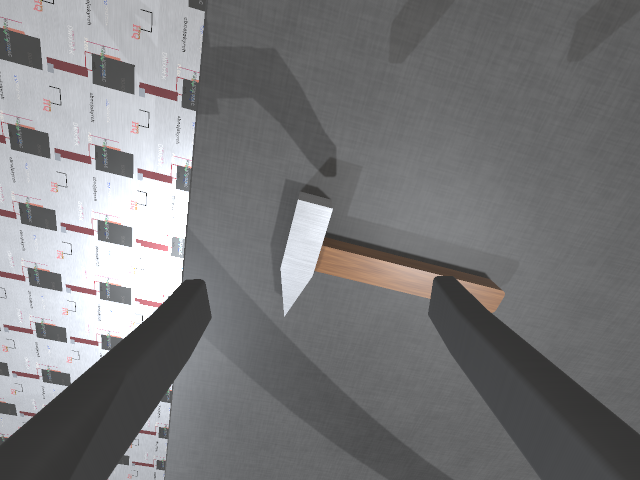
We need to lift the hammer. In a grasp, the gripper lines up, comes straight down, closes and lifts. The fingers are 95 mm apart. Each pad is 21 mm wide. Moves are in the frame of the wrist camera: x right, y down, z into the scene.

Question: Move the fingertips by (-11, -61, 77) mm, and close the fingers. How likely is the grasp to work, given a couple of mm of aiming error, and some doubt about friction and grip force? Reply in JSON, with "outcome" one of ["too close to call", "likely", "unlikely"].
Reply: {"outcome": "unlikely"}

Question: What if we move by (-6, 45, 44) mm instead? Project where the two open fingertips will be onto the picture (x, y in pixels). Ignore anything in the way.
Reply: (227, 362) and (391, 360)

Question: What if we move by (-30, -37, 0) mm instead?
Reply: (138, 213) and (360, 210)

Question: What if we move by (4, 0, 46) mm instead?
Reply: (245, 284) and (407, 282)

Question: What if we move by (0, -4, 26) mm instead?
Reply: (227, 282) and (411, 279)

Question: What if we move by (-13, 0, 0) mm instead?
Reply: (178, 300) and (400, 297)

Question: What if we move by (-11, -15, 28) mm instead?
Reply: (208, 261) and (390, 258)

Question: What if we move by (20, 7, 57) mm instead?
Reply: (276, 292) and (428, 290)

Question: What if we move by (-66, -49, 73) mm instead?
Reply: (151, 205) and (291, 203)
